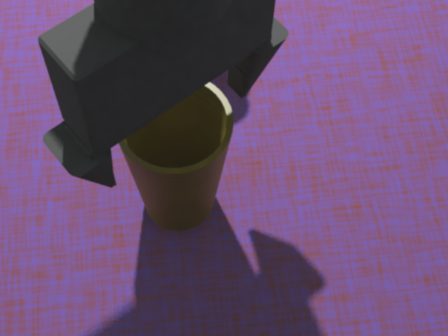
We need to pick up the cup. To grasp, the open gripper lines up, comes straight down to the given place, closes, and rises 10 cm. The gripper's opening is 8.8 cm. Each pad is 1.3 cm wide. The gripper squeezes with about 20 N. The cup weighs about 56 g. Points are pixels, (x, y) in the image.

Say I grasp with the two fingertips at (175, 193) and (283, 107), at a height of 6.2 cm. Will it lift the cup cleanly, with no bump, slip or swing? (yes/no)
no
